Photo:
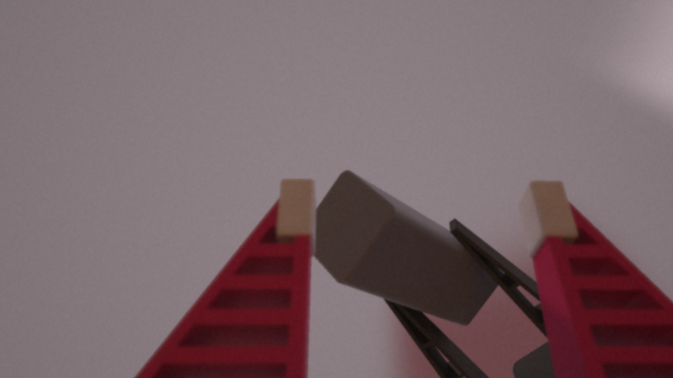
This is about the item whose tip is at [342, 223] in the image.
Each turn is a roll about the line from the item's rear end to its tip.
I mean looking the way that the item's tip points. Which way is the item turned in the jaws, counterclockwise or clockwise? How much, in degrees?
Clockwise, 19.6 degrees

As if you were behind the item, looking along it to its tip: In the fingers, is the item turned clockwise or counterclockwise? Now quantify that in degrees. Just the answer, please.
Clockwise, 19.6 degrees

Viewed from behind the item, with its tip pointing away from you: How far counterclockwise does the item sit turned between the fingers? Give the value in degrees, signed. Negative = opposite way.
-19.6
